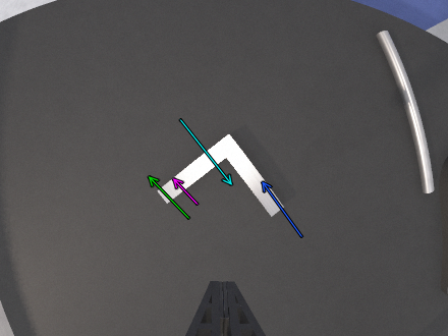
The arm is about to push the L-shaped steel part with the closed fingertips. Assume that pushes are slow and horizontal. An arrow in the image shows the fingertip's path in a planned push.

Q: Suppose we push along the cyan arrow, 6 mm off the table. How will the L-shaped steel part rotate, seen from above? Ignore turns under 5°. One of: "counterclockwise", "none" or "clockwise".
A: none
